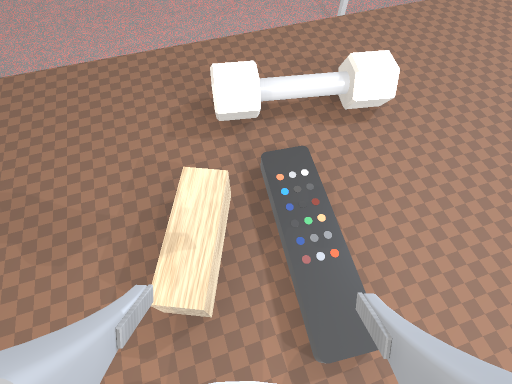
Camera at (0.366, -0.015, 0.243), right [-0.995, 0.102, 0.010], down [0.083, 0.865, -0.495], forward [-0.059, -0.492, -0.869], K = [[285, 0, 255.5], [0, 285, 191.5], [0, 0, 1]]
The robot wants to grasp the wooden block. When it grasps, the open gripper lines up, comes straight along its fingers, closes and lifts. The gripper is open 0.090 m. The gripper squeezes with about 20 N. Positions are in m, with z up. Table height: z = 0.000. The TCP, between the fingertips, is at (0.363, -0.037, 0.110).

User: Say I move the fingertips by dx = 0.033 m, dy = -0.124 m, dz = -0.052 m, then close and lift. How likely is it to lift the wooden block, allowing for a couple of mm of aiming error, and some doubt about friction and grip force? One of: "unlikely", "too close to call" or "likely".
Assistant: unlikely

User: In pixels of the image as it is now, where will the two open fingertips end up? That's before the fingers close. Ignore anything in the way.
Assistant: (143, 150) and (254, 153)
